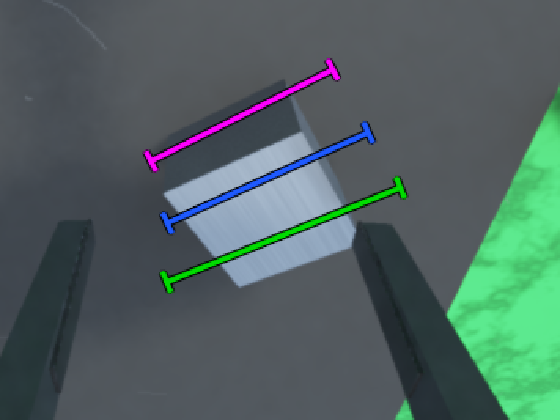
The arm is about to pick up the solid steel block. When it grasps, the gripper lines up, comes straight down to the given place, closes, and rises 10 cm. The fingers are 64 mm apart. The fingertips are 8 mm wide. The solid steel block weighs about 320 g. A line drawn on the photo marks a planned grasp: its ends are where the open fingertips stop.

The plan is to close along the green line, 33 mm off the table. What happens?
The fingers miss it, and close on air.
